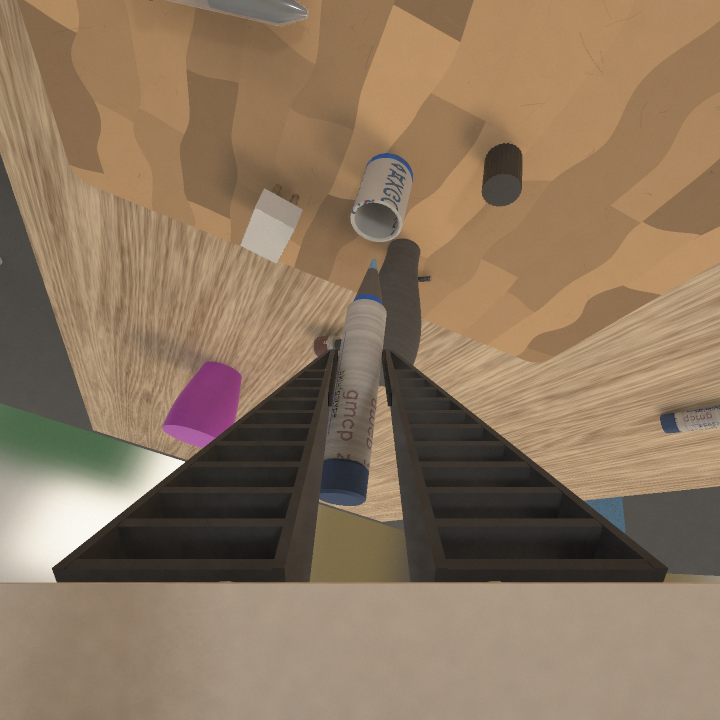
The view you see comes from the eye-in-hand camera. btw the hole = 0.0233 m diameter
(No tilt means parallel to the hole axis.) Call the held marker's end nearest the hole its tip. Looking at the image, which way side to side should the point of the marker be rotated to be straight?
Right
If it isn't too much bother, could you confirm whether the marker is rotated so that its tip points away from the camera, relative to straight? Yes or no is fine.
Yes
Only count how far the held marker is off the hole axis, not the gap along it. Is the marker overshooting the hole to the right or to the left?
right
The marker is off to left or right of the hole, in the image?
Right
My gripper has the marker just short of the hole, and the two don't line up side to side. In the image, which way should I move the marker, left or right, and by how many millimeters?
Left, 4.1 mm
